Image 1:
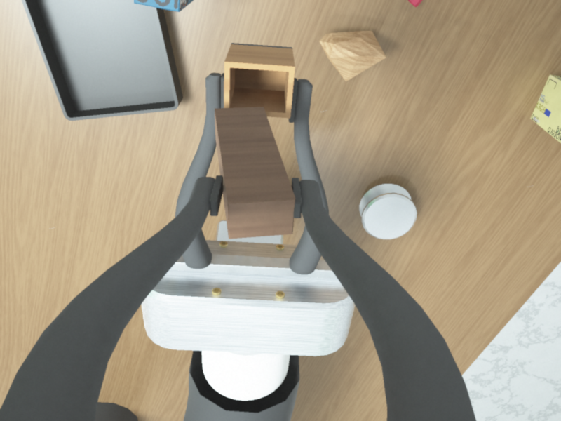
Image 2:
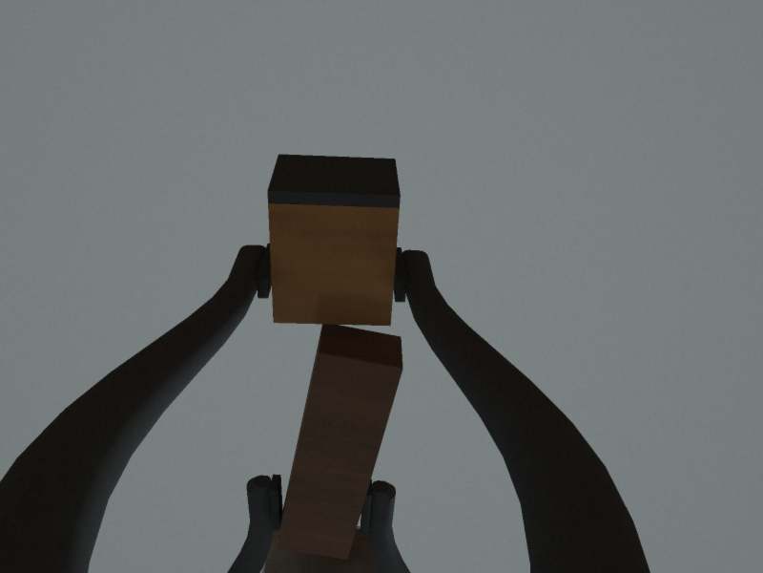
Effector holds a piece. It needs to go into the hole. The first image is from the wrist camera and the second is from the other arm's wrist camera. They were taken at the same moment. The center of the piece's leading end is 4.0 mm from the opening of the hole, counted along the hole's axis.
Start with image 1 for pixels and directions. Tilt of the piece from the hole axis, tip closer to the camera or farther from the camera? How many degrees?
closer, 2.9°
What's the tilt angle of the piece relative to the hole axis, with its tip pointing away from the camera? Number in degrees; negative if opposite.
-2.9
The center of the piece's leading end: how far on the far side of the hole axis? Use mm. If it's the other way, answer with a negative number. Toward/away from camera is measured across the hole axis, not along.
13
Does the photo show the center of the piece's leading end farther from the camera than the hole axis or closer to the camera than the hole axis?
farther
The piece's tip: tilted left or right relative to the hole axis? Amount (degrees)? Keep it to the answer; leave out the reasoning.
left, 10.1°
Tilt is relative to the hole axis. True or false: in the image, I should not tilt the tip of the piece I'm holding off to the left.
True
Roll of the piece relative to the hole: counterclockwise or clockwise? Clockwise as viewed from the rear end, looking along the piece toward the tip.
counterclockwise
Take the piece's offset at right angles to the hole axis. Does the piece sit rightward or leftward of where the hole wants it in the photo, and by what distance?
Leftward, 6 mm
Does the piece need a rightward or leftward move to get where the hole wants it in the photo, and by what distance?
Rightward, 6 mm
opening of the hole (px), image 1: (258, 90)
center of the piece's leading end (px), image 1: (239, 122)
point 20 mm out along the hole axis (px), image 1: (256, 107)
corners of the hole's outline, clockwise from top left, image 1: (229, 67), (289, 71), (285, 112), (229, 109)
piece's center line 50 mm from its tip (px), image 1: (254, 189)
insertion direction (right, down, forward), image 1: [0.00, -0.52, 0.85]
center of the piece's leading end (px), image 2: (361, 343)
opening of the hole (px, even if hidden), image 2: (333, 299)
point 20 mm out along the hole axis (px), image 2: (332, 361)
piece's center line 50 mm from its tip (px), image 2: (324, 493)
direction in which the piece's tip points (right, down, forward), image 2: [0.22, -0.87, -0.45]
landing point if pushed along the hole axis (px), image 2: (362, 329)
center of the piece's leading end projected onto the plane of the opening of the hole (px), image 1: (239, 119)
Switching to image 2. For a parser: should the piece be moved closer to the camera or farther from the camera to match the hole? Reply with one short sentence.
It should be moved farther from the camera.
